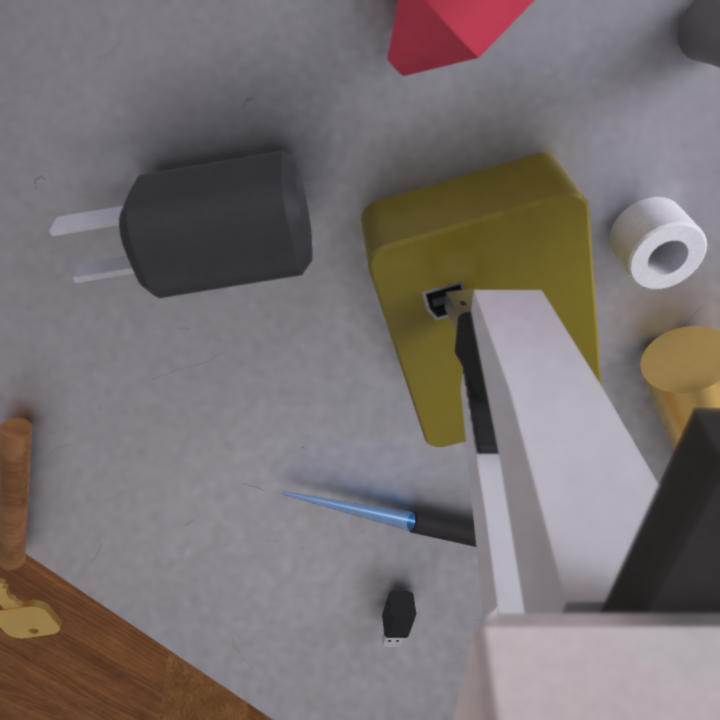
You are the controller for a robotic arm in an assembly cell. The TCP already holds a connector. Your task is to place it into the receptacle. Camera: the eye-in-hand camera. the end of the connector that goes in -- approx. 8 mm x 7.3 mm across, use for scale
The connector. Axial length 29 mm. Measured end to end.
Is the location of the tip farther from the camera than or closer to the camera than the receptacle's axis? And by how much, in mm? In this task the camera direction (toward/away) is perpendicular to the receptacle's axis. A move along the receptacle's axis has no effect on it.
closer, 0.3 mm

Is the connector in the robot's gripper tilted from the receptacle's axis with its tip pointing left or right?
left

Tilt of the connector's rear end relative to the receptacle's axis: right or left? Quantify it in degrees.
right, 9 deg

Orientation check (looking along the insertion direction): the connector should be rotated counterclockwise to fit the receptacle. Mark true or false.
True

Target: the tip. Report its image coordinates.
(460, 302)

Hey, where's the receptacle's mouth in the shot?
(446, 301)

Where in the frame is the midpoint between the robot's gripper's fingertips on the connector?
(497, 338)

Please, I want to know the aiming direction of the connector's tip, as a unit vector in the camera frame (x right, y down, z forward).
[-0.22, -0.60, 0.77]

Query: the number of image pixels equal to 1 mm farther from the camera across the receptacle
3.3

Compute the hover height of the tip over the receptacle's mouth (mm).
2.5 mm

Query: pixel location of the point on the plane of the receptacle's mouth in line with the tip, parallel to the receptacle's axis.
(458, 296)
